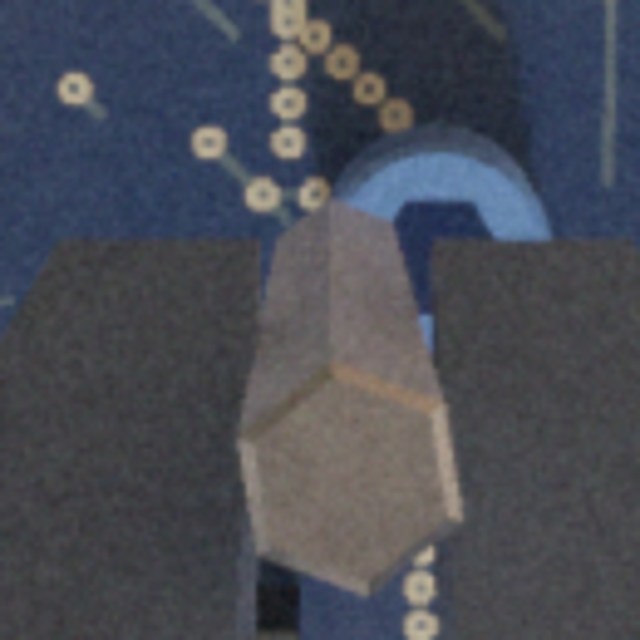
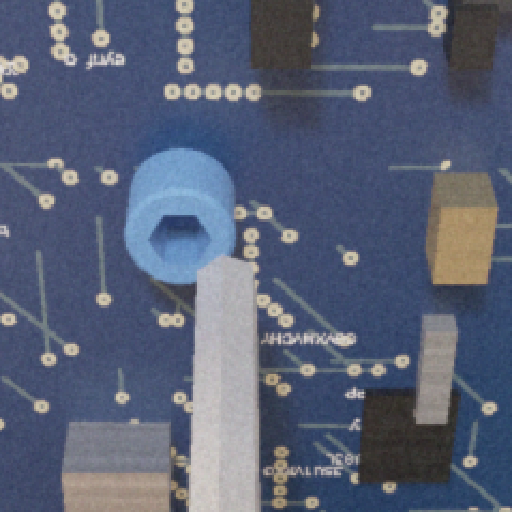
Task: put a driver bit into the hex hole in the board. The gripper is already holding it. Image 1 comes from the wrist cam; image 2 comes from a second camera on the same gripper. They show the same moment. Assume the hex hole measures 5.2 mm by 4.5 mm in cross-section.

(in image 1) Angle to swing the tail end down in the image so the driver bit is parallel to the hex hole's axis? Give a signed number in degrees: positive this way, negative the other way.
4
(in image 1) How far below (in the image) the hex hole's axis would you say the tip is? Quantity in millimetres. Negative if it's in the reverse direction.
-1
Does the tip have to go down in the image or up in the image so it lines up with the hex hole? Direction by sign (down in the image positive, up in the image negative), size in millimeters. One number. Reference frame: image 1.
1
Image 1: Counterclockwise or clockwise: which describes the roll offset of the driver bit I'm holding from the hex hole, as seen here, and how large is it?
Clockwise, 21°.
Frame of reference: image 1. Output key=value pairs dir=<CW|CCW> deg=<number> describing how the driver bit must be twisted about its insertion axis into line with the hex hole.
dir=CCW deg=21
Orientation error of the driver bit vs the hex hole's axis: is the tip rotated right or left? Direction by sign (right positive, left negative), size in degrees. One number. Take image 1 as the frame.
0
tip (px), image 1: [339, 263]
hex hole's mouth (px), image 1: [438, 257]
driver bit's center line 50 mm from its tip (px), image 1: [349, 452]
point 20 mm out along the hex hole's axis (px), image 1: [456, 347]
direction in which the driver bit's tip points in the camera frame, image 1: [-0.02, -0.03, 1.00]
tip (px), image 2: [227, 278]
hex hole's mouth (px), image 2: [180, 240]
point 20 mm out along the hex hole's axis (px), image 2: [172, 388]
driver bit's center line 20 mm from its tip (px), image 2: [225, 452]
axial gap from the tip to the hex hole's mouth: 5 mm
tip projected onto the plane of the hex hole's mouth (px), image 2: [227, 245]
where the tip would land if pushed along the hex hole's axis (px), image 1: [339, 244]
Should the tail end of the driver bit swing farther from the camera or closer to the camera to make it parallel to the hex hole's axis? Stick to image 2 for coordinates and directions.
closer
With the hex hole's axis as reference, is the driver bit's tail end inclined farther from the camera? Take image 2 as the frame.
yes
